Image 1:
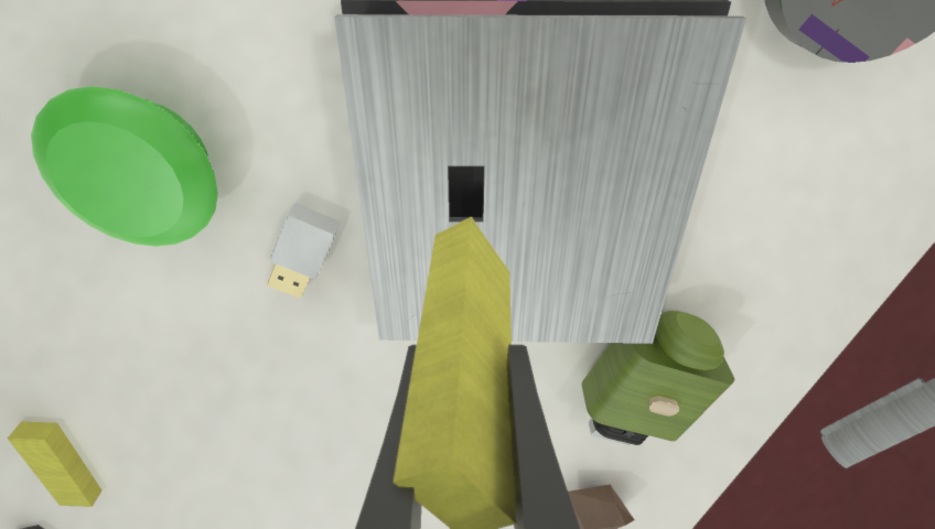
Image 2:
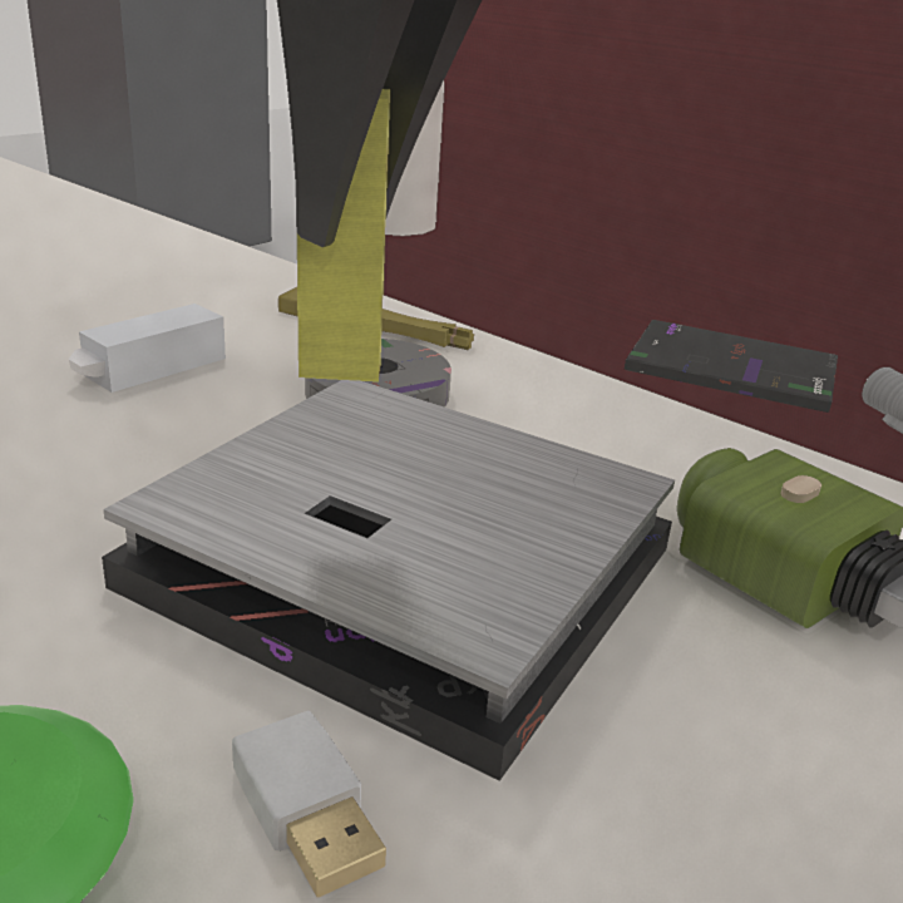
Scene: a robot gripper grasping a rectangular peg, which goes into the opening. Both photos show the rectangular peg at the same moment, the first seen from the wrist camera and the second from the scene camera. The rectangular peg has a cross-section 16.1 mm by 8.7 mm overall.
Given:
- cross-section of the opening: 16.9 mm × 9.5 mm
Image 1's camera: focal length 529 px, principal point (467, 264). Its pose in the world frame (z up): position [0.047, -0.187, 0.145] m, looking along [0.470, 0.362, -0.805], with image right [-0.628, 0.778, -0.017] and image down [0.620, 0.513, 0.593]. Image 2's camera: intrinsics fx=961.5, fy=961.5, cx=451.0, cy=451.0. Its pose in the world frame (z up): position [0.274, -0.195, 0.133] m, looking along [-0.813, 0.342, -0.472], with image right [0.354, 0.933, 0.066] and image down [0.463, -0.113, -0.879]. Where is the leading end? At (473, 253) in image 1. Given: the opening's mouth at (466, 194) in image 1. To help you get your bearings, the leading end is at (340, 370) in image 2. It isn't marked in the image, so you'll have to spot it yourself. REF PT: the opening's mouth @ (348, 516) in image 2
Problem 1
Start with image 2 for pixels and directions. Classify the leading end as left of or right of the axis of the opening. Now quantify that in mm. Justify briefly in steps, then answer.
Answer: Leading end at (340, 370), opening at (348, 516)
Gap along the axis ≈ 32.8 mm
Pushed straight in, it lands at (338, 506)
Its miss has a component of 9.7 px left
Scale that way ≈ 4.58 px/mm
Offset = 9.7 / 4.58 = 2.1 mm
So: left, 2.1 mm
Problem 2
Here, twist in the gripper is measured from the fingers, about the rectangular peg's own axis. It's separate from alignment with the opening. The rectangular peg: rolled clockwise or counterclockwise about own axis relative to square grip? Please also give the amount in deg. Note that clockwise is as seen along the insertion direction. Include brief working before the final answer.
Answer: Across its leading end, its midline runs from (300, 368) to (379, 372)
Square in the fingers, that would run from (309, 359) to (372, 381)
So it's rolled about 31° counterclockwise
So: counterclockwise, 31 degrees
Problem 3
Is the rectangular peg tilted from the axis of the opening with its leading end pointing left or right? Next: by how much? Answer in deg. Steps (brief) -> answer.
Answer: Leading end at (340, 370)
30 mm back along its center line: (342, 227)
If it were straight, that would be at (342, 225)
The difference has a component of 0.1 px left
At about 5.3 px/mm, that's 0.1 / 5.3 = 0.0 mm
Its tail end leans asin(0.0 / 30) = 0° that way
So: 0 degrees
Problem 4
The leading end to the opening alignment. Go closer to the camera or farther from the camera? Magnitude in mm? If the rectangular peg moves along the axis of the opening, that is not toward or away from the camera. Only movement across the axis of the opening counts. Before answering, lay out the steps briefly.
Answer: Image 2: leading end at (340, 370), opening at (348, 516)
Image 1: leading end at (473, 253), opening at (466, 194)
Let g be the gap along the axis, d the offset away from image 2's camera, and s the offset to the right in image 2
s ≈ -2.1 mm
In image 2 it looks 29.9 mm out along the axis: 0.85 g + 0.53 d = 29.9
In image 1 it looks 12.2 mm out along the axis: 0.48 g - 0.53 d + 0.69 s = 12.2
Solving: g = 32.7 mm, d = 3.9 mm
So: closer, 3.9 mm
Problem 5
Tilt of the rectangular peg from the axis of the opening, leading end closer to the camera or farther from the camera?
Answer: farther
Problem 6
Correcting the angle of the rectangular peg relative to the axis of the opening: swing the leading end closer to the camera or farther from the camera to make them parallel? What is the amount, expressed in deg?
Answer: closer, 2 degrees
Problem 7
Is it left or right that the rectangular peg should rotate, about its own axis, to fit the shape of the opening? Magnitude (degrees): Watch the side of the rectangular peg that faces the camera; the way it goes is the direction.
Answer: left, 31 degrees
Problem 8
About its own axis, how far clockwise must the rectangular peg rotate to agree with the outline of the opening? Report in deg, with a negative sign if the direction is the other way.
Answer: 31
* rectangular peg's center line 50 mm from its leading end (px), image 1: (459, 471)
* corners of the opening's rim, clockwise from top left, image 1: (447, 165), (484, 165), (483, 222), (448, 221)
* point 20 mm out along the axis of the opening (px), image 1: (464, 236)
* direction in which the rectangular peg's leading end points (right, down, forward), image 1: [0.05, -0.61, 0.79]
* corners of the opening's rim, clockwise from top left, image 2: (303, 513), (329, 495), (392, 519), (367, 538)
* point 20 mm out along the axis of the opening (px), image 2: (349, 434)
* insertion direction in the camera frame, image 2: [-0.07, 0.88, 0.47]
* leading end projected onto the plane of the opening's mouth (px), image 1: (474, 181)
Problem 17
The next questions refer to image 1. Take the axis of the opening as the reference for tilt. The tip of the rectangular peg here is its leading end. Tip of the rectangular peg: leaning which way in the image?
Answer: Right
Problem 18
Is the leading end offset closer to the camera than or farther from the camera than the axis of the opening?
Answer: closer
